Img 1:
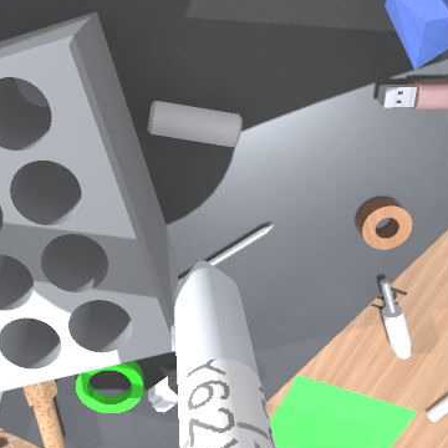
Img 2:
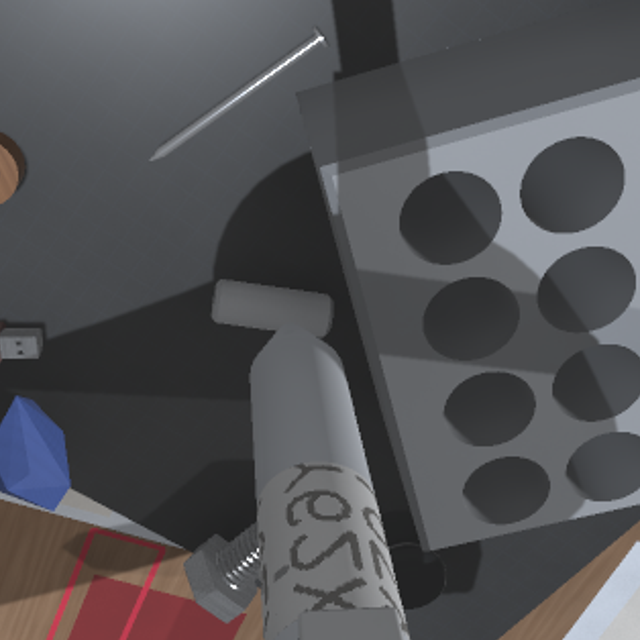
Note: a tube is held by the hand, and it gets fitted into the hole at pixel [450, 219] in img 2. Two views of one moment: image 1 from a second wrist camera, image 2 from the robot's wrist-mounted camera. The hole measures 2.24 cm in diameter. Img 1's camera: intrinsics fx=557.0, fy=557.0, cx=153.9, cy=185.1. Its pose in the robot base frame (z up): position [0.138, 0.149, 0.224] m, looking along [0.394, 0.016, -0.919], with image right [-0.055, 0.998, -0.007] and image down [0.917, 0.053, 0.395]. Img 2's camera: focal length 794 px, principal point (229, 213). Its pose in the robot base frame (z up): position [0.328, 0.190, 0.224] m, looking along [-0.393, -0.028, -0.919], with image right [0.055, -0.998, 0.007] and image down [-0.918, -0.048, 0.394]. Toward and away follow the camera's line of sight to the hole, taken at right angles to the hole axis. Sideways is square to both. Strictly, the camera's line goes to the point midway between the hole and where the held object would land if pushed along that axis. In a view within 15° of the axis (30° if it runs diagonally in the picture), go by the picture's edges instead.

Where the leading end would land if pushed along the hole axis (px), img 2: (289, 324)
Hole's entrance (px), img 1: (100, 326)
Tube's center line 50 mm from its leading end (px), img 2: (313, 487)
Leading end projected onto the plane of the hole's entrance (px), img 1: (201, 261)
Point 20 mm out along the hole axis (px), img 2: (477, 260)
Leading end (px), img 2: (290, 331)
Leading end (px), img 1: (202, 267)
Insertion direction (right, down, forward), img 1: [0.01, -0.39, 0.92]
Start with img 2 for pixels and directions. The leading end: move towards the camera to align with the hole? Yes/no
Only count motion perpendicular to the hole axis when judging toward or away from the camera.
Yes
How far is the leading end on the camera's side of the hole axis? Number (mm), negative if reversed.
-12.1
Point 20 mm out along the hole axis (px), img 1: (94, 366)
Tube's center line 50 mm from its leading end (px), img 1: (217, 376)
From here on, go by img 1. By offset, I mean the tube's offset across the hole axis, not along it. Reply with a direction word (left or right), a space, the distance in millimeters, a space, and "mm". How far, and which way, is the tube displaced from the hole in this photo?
right 33.9 mm
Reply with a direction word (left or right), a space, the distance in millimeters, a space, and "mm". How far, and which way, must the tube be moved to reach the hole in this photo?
left 33.9 mm
